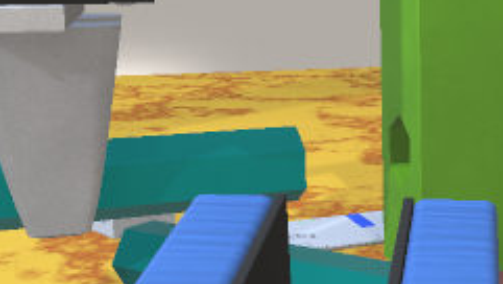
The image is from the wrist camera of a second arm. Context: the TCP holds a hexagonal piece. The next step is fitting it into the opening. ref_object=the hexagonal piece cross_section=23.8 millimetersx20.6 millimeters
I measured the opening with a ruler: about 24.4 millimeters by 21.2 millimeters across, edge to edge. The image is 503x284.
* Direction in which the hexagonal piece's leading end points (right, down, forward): [0.90, -0.06, 0.42]

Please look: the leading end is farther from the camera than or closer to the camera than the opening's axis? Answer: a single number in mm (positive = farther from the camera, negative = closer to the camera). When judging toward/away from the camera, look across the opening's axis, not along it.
1.9
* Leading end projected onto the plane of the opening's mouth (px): (398, 155)
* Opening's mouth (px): (399, 151)
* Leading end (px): (296, 163)
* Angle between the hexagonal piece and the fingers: 89 degrees
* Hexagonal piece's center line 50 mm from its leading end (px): (127, 177)
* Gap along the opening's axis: 33.2 mm
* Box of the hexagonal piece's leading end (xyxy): [288, 127, 306, 199]
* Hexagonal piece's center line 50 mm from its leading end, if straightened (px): (127, 177)

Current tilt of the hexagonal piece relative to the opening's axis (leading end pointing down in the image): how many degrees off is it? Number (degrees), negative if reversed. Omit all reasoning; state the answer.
0

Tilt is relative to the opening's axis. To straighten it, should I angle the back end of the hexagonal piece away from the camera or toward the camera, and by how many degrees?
Away from the camera, 3 degrees

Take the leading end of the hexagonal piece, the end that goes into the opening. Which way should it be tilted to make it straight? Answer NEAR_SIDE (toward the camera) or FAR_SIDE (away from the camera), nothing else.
NEAR_SIDE
